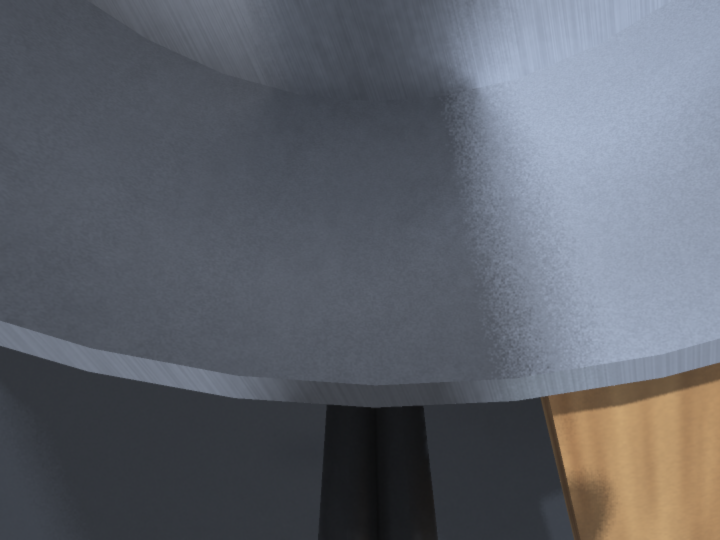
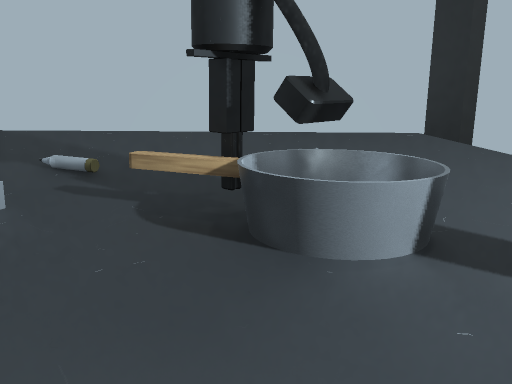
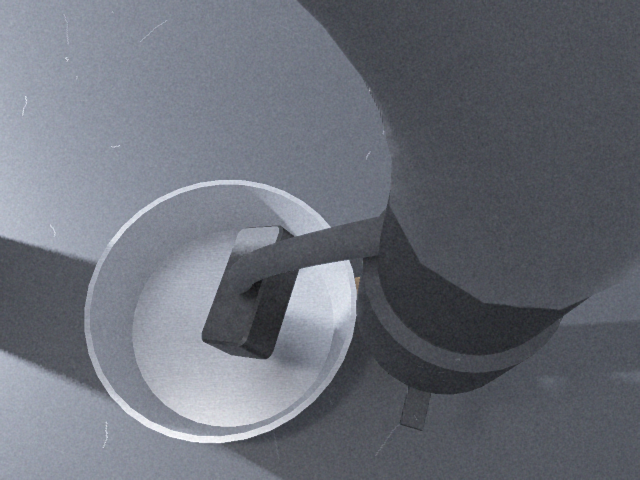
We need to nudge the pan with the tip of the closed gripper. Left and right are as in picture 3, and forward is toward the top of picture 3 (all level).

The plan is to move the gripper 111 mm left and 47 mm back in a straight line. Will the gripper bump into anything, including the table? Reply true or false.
true
